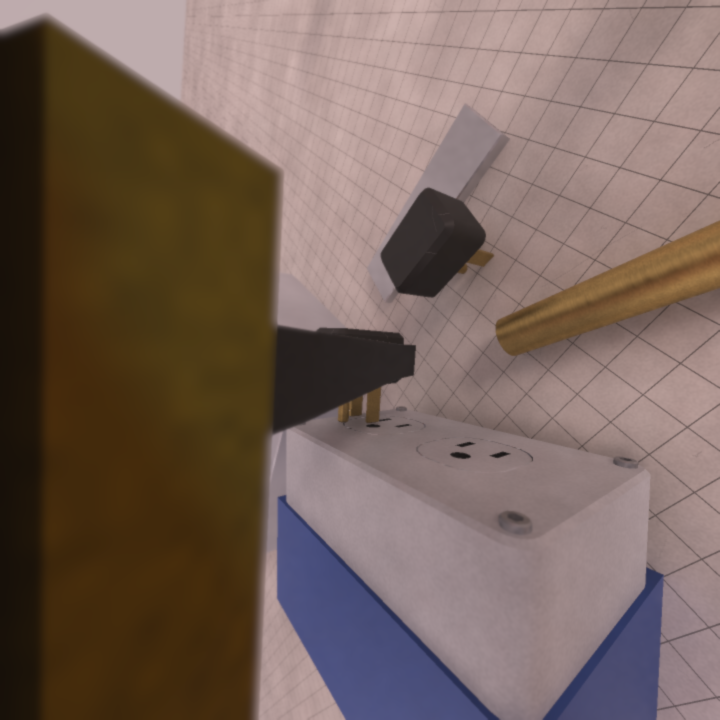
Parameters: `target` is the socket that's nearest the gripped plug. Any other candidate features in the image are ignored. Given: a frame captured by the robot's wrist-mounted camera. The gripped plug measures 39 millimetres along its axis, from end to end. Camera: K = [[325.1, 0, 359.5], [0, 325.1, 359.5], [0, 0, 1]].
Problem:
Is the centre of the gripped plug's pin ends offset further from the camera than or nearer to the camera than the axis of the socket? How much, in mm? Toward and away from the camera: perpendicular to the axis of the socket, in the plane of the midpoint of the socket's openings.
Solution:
further, 3.7 mm
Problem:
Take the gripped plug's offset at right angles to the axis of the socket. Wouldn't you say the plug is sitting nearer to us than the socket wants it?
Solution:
No
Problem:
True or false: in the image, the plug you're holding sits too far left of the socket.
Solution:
True
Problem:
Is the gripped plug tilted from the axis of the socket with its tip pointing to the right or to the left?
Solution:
left
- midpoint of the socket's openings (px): (384, 424)
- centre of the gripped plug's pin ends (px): (354, 420)
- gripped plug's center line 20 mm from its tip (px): (357, 374)
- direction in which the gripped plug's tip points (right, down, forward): [-0.06, 1.00, 0.06]
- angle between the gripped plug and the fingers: 90°
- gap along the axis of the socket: 0.7 mm
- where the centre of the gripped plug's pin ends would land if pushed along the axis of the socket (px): (354, 421)
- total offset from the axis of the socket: 13.5 mm
